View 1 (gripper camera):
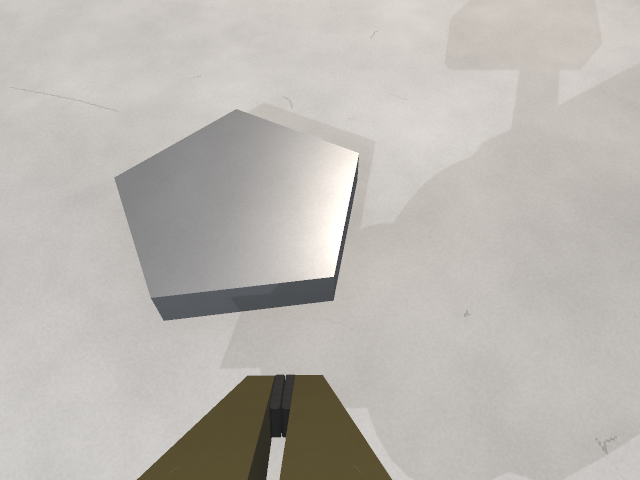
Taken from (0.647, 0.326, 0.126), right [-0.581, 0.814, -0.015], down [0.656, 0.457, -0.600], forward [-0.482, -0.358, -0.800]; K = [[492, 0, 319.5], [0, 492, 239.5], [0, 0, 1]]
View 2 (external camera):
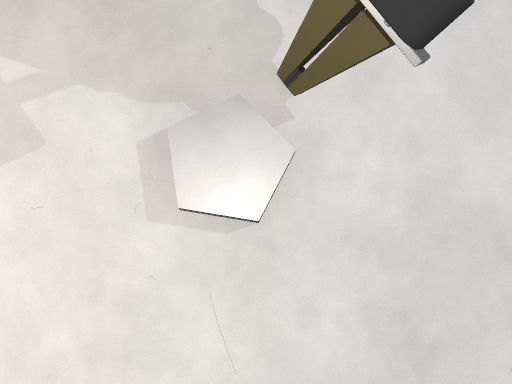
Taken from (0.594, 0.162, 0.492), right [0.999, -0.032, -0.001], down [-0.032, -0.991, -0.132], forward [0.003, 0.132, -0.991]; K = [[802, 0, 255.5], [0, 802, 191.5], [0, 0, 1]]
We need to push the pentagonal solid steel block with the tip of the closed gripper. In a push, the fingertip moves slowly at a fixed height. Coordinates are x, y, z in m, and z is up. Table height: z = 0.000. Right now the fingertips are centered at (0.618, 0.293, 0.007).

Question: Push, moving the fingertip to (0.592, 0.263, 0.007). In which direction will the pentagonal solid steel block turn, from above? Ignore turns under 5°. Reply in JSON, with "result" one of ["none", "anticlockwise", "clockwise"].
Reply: {"result": "none"}

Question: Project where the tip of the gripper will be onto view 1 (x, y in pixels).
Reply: (258, 260)
